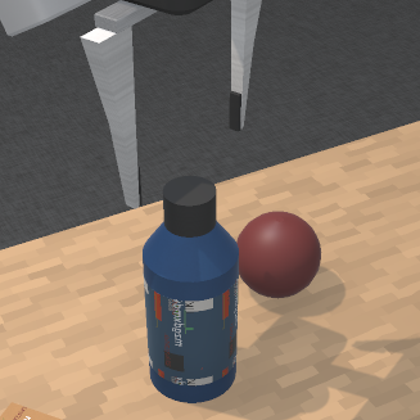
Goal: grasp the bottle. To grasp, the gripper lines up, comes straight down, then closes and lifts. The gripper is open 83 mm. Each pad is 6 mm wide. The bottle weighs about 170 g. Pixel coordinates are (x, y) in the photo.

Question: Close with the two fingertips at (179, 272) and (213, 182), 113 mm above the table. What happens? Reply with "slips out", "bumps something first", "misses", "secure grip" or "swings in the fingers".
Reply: secure grip
